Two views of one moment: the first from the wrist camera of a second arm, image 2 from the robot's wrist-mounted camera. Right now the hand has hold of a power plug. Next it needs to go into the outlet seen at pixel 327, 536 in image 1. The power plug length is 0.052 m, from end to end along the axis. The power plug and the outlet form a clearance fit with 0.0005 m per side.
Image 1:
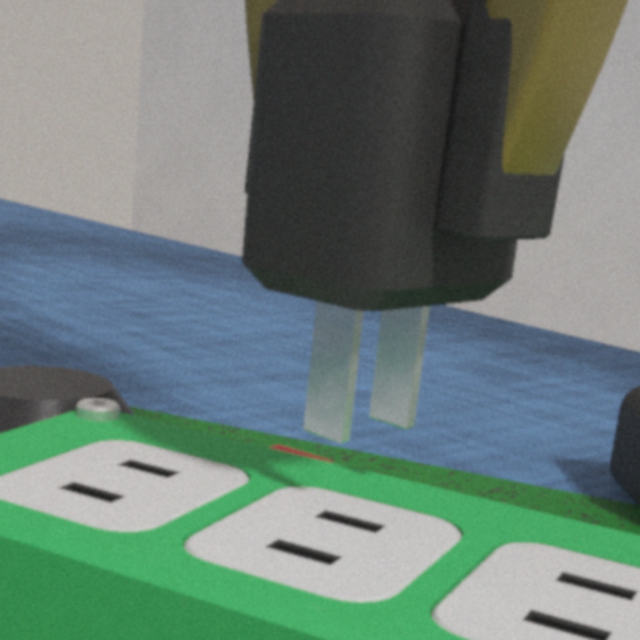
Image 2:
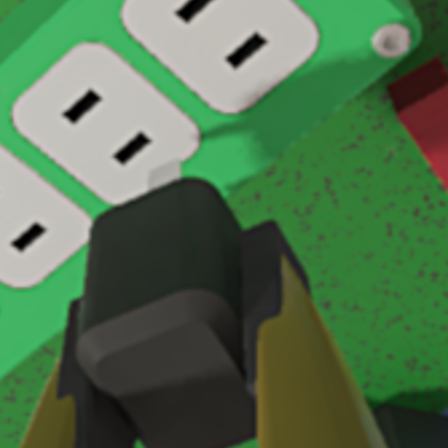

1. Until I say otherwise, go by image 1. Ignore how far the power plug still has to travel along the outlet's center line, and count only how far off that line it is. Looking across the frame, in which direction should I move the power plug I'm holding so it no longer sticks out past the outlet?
To the left.
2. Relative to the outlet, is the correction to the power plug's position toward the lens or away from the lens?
Toward the lens
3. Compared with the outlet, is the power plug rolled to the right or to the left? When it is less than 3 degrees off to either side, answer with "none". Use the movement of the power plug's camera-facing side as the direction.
Left
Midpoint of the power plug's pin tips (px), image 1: (359, 430)
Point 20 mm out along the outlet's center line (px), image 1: (346, 368)
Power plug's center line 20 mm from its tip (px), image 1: (377, 273)
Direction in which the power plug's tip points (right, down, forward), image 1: [-0.07, 0.96, 0.28]
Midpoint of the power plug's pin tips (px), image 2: (182, 191)
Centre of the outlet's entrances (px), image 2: (107, 127)
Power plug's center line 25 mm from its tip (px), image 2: (183, 278)
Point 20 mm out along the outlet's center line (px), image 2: (101, 188)
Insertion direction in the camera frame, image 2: [-0.02, -0.51, 0.86]
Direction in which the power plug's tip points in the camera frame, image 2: [-0.02, -0.51, 0.86]
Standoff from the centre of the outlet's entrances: 8.7 mm
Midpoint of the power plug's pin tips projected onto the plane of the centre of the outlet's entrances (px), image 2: (181, 166)
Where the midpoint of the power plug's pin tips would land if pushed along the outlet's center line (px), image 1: (352, 494)
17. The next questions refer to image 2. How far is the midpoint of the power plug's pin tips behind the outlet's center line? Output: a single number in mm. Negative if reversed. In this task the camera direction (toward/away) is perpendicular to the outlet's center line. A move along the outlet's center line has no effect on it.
7.8
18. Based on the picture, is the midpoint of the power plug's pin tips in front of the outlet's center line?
No
